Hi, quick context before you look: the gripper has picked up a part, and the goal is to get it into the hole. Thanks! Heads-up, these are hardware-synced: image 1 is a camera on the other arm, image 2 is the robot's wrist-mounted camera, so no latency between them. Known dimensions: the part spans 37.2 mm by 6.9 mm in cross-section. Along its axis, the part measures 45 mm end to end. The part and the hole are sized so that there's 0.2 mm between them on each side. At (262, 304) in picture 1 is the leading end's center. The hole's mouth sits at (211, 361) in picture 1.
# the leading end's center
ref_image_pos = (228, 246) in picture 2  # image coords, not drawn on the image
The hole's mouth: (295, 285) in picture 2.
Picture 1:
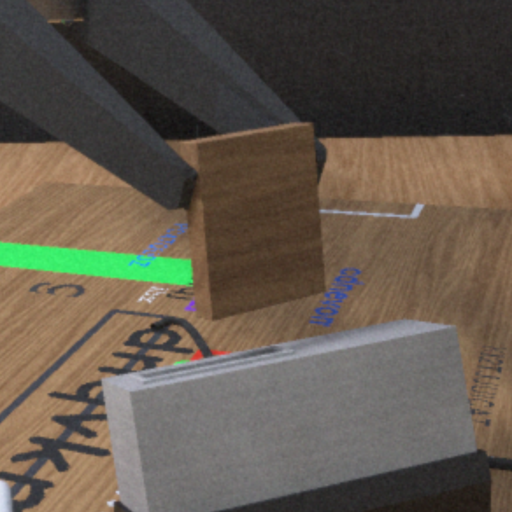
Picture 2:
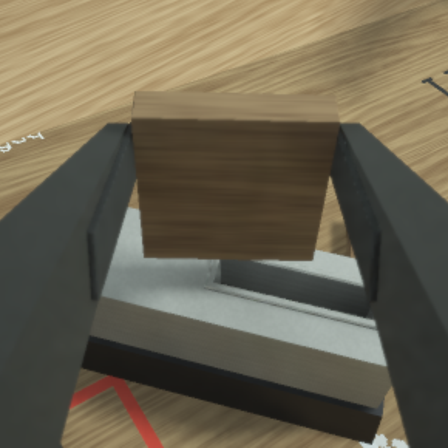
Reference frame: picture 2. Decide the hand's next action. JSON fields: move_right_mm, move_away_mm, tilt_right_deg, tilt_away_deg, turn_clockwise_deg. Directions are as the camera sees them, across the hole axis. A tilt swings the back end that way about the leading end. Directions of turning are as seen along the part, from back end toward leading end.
{"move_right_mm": 16.2, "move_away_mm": -1.8, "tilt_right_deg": 0, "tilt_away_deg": -9, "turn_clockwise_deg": 13}
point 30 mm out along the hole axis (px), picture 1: (192, 246)
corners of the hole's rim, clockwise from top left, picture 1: (137, 373), (272, 347), (285, 350), (147, 377)
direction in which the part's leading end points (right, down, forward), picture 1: [0.11, 0.99, 0.11]
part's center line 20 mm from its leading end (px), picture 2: (231, 191)
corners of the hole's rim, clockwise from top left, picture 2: (221, 252), (378, 289), (374, 319), (213, 281)
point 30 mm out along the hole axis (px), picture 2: (307, 226)
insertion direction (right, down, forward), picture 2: [0.00, 0.62, 0.79]
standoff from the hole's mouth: 12 mm
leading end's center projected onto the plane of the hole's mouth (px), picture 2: (227, 269)
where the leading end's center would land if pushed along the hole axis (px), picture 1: (269, 350)
